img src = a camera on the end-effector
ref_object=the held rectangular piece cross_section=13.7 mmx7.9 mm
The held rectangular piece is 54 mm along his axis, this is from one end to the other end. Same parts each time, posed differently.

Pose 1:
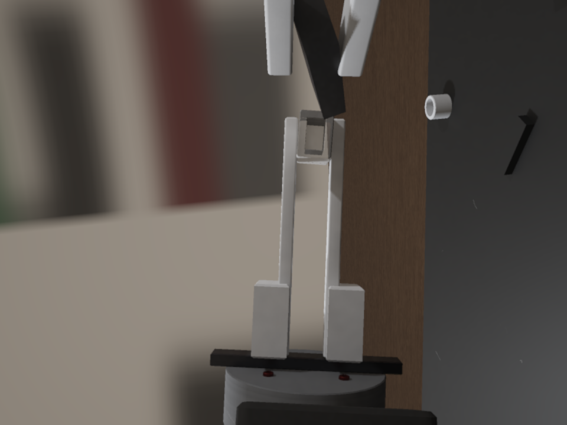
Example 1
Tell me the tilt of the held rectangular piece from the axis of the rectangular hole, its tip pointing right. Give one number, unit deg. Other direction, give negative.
8

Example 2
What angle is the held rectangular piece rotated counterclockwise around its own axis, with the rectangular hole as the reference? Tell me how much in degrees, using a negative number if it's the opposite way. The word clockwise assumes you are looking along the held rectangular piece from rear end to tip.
23

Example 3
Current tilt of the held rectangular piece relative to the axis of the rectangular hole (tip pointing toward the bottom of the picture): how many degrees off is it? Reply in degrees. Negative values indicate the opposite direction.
3

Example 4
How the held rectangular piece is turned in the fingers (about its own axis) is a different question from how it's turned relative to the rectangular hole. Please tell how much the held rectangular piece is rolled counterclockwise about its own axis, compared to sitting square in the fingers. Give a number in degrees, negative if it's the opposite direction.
19
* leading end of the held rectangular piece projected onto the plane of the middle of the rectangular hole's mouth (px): [320, 129]
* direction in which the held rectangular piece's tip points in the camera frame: [0.16, 0.07, 0.99]

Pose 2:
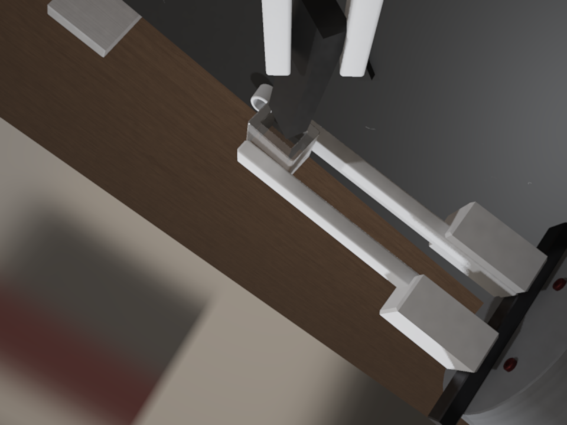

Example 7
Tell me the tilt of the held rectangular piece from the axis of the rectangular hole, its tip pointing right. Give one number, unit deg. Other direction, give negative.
-2

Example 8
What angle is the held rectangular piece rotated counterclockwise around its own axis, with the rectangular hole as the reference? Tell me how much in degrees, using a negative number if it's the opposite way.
-23

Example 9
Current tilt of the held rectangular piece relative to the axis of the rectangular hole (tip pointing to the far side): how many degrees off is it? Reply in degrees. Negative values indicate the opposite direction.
-3

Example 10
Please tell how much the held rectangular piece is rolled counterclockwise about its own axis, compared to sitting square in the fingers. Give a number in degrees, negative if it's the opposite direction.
27
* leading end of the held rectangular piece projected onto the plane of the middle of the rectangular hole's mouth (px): [284, 127]
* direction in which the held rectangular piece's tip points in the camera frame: [-0.15, 0.27, 0.95]

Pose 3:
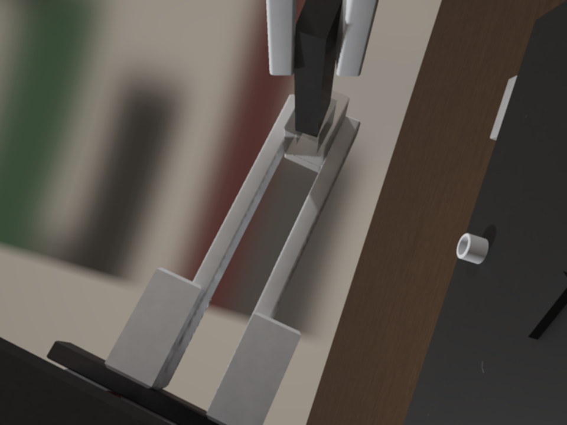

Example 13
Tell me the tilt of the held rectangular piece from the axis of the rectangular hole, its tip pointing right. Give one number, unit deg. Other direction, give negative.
1

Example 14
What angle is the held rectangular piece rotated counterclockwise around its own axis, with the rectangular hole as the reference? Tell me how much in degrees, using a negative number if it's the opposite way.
7

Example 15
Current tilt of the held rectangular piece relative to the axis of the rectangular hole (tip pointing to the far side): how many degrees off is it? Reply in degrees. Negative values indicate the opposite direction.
3

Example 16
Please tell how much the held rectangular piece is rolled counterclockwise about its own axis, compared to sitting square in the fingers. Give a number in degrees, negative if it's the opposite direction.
-19
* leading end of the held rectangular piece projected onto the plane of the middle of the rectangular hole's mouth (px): [312, 119]
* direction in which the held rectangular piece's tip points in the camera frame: [0.03, 0.25, 0.97]

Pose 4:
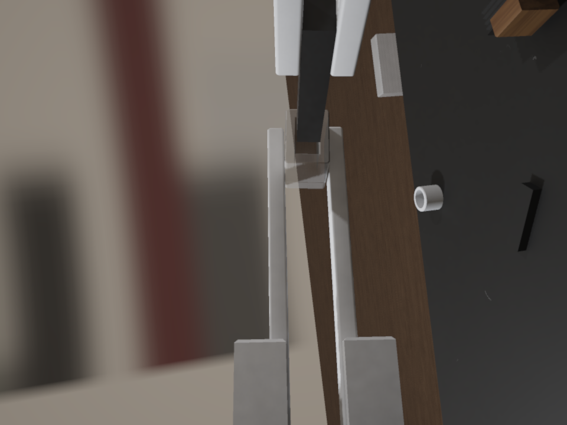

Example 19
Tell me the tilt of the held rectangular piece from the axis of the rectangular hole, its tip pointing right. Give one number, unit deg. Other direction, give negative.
0

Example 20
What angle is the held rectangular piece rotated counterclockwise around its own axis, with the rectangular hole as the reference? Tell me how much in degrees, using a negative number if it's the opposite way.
0

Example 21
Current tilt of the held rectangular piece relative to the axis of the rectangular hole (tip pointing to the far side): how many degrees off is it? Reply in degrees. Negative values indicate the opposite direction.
0

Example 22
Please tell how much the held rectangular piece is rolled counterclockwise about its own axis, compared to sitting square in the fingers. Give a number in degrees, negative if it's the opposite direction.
0
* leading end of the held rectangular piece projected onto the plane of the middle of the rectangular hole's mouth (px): [307, 135]
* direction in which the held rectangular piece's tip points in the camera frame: [0.00, 0.32, 0.95]
